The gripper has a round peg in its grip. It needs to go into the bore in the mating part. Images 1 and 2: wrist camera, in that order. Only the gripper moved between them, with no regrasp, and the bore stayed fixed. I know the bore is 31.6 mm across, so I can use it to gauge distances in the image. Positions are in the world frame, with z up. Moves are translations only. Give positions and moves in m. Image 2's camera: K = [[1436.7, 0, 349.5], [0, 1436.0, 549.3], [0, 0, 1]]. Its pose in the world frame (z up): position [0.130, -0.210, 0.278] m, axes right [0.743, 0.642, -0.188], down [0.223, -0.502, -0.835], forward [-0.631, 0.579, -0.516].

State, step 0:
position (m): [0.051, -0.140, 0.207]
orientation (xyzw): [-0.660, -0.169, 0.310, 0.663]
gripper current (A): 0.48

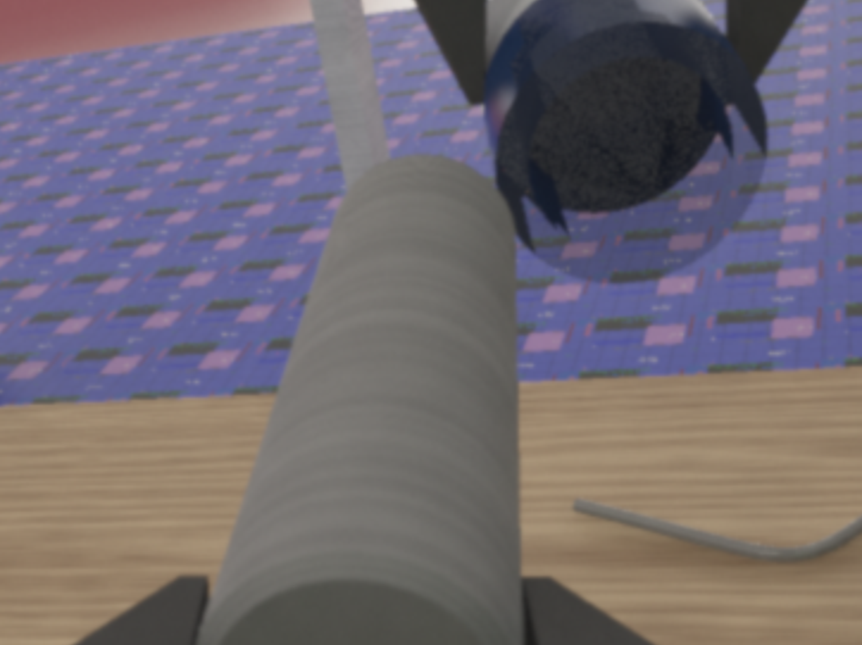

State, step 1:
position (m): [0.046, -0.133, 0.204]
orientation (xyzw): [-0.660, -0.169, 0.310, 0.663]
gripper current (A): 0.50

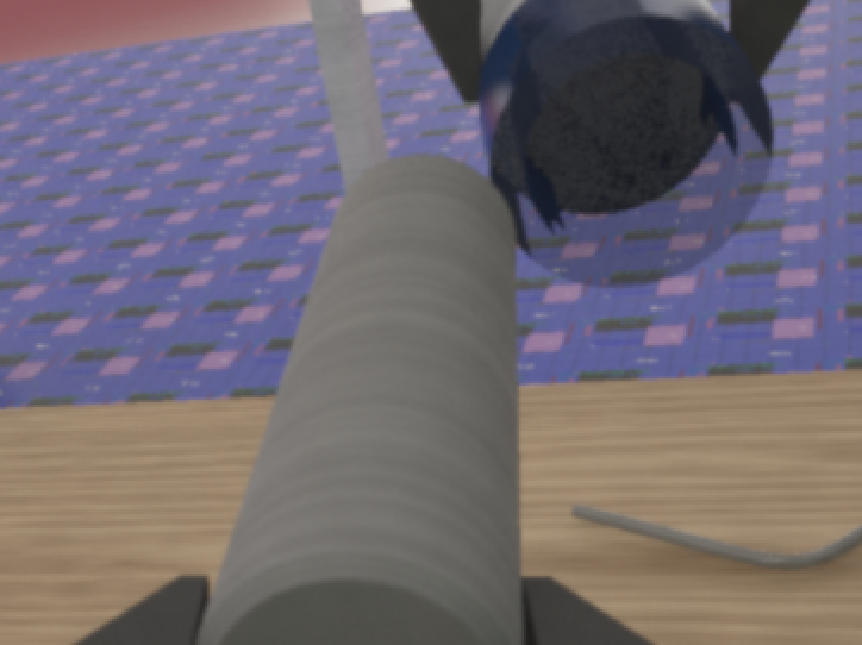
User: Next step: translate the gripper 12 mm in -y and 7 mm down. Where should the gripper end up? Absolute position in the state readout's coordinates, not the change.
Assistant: [0.046, -0.145, 0.197]

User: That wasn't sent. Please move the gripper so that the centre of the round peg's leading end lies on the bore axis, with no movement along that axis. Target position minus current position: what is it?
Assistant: [0.025, 0.020, 0.006]

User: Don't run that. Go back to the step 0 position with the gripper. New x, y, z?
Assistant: [0.051, -0.140, 0.207]
